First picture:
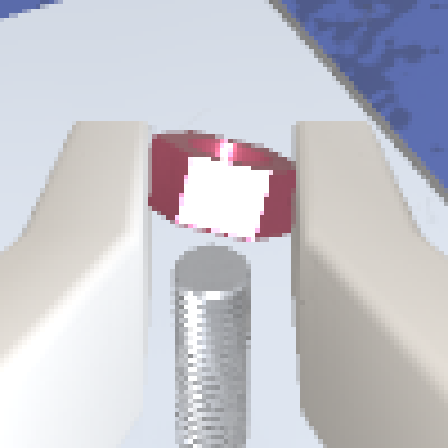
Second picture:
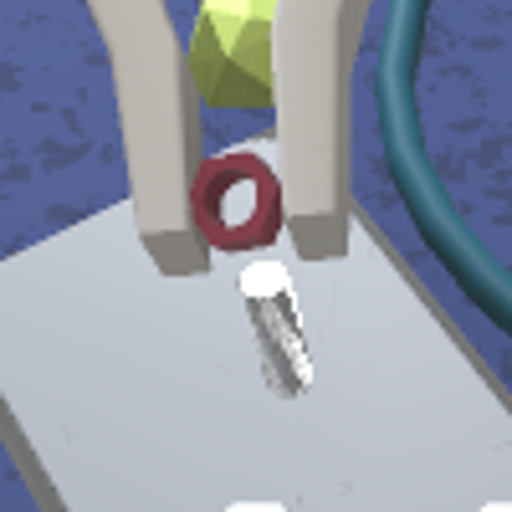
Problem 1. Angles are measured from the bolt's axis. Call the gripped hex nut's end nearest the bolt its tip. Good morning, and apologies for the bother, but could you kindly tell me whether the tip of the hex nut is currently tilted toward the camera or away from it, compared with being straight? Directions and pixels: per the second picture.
Away

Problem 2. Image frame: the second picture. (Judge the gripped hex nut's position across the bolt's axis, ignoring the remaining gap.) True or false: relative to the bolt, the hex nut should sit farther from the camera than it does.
False

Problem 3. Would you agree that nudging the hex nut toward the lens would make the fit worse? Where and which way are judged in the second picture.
No

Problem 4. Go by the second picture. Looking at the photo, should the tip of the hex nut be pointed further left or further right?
It should be pointed further left.

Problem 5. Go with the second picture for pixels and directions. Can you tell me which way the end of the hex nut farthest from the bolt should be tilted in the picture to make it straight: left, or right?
Right

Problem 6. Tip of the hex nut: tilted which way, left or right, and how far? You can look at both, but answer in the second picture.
18° to the right
